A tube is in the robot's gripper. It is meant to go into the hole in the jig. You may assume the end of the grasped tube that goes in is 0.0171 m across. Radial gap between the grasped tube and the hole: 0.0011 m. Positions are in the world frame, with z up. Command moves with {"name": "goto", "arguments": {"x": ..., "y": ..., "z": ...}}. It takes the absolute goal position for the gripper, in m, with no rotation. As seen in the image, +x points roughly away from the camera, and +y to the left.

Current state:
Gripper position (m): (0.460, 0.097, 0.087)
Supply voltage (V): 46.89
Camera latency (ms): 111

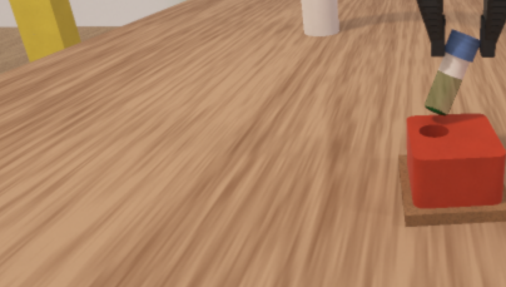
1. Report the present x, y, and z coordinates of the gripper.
(0.460, 0.097, 0.087)

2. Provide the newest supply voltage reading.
46.89 V
